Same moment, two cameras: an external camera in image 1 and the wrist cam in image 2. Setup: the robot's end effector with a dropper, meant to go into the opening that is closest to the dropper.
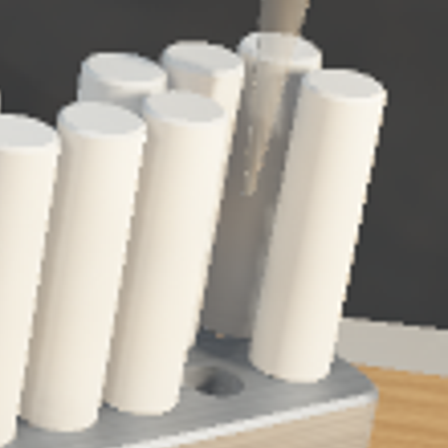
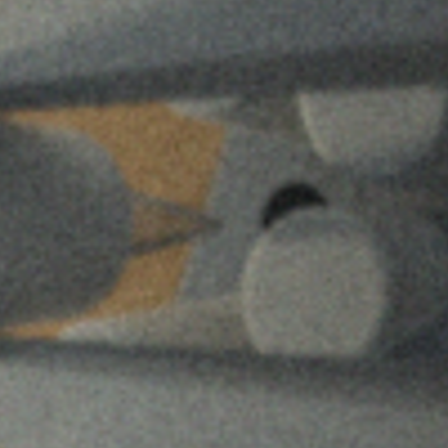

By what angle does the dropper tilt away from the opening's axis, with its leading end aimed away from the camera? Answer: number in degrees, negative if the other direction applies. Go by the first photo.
0
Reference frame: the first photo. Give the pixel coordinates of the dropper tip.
(248, 193)
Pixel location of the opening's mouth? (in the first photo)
(213, 380)
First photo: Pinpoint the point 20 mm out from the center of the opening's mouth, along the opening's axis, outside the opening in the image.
(227, 304)
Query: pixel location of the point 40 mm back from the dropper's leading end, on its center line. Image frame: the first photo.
(279, 29)
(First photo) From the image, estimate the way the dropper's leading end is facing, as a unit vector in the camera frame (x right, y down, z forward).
[-0.09, 0.91, 0.40]
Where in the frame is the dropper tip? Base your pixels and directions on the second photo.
(216, 223)
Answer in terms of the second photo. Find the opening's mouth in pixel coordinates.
(296, 224)
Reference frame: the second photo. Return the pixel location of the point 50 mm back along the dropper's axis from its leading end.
(63, 223)
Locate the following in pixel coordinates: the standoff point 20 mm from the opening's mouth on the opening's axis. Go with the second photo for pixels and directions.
(268, 224)
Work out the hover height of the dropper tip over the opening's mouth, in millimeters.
48 mm
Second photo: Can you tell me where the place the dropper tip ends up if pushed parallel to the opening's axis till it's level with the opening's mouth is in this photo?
(296, 224)
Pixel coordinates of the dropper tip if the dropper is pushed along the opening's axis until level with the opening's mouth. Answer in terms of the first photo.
(213, 380)
